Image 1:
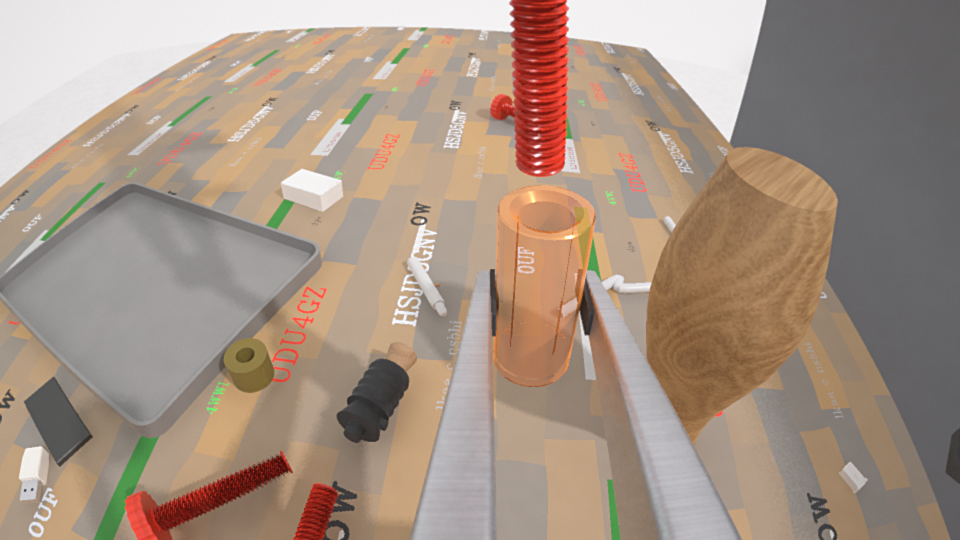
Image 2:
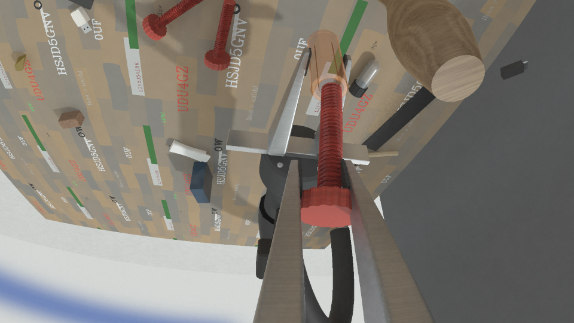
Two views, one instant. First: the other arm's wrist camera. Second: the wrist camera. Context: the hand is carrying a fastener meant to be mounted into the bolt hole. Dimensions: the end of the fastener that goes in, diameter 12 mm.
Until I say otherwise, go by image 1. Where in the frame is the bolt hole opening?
(547, 209)
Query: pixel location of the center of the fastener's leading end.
(540, 164)
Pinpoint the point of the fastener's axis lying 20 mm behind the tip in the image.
(540, 86)
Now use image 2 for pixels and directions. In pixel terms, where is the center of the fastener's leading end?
(331, 89)
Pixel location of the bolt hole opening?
(329, 89)
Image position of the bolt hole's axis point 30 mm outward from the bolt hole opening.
(334, 125)
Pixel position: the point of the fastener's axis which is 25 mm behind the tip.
(331, 123)
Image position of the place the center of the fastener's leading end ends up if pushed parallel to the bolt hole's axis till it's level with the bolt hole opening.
(330, 80)
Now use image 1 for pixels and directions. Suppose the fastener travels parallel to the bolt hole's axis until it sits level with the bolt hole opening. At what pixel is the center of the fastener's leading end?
(538, 193)
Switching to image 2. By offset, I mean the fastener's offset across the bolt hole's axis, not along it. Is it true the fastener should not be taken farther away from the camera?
No
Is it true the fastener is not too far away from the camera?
Yes
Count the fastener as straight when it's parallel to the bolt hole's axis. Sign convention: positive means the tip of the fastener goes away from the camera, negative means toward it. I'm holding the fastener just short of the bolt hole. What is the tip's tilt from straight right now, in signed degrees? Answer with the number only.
-3.7
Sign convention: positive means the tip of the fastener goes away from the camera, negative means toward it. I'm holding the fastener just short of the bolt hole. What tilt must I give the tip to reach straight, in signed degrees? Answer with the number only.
3.7
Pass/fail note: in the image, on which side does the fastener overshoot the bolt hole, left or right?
Right
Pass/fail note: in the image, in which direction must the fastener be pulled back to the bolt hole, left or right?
Left
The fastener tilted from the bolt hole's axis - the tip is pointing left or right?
Right
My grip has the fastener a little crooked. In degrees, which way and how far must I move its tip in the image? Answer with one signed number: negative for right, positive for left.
5.8°
